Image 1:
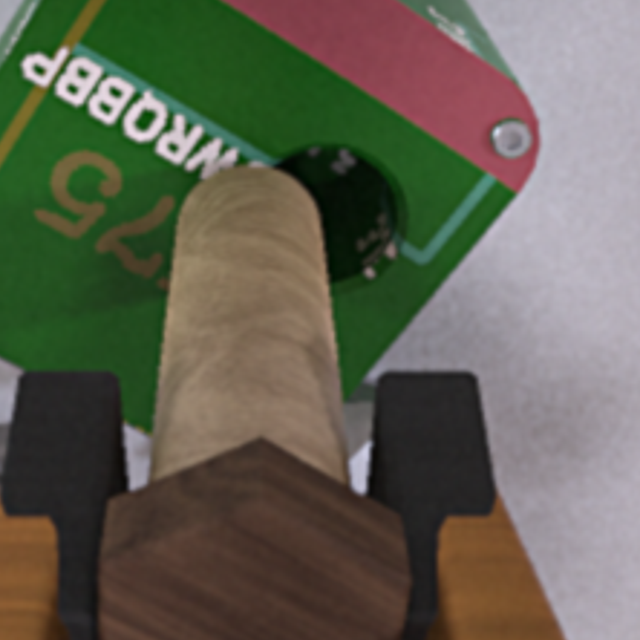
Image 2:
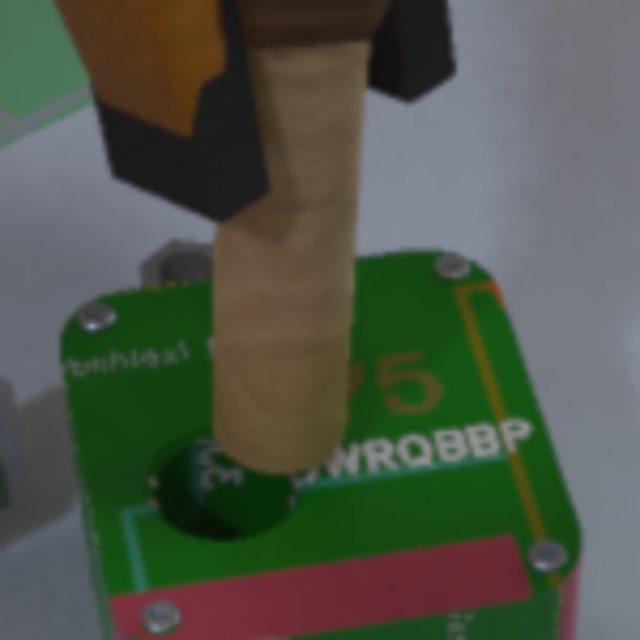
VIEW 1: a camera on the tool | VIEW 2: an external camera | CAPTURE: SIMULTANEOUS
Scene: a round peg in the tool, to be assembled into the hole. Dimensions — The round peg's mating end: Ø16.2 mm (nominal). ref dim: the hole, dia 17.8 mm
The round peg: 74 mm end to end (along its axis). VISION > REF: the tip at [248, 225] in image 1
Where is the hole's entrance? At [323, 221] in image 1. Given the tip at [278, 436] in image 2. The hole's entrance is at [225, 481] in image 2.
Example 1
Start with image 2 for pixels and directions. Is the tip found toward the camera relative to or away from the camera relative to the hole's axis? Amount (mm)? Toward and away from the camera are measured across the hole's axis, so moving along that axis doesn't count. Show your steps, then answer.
Image 2: tip at [278, 436], hole at [225, 481]
Image 1: tip at [248, 225], hole at [323, 221]
Let g be the gap along the axis, d the offset away from image 2's camera, and s the offset to the right in image 2
s ≈ 6.9 mm
In image 2 it looks 5.1 mm out along the axis: 0.7 g + 0.71 d - 0.01 s = 5.1
In image 1 it looks -8.4 mm across the axis (right is positive): -0.79 d - 0.61 s = -8.4
Solving: g = 2.0 mm, d = 5.3 mm
Final answer: Away, 5.3 mm

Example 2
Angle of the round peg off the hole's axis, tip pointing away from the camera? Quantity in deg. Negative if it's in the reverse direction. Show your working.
Tip at [278, 436]
50 mm back along its center line: [290, 107]
If it were straight, that would be at [261, 100]
The difference has a component of 7.4 px toward the camera
At about 5.96 px/mm, that's 7.4 / 5.96 = 1.2 mm
Its back end leans asin(1.2 / 50) = 1° that way, so its tip points away from the camera
Final answer: 1

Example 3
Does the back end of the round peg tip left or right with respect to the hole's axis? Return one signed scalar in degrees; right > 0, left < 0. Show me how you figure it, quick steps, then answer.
Tip at [278, 436]
50 mm back along its center line: [290, 107]
If it were straight, that would be at [261, 100]
The difference has a component of 28.1 px right
At about 9.24 px/mm, that's 28.1 / 9.24 = 3.0 mm
Its back end leans asin(3.0 / 50) = 3° that way, so its tip points left
Final answer: 3

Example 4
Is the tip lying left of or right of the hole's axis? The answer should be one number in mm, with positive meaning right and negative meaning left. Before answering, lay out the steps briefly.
Tip at [278, 436], hole at [225, 481]
Gap along the axis ≈ 1.9 mm
Pushed straight in, it lands at [279, 447]
Its miss has a component of 55.7 px right
Scale that way ≈ 8.08 px/mm
Offset = 55.7 / 8.08 = 6.9 mm
Final answer: 6.9
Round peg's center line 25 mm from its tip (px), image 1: [249, 321]
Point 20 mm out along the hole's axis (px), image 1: [338, 305]
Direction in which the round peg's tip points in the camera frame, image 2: [-0.07, 0.54, 0.84]
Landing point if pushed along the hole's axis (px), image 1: [248, 218]

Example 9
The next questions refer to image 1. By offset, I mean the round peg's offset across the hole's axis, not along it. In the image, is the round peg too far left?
Yes

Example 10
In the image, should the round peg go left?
No
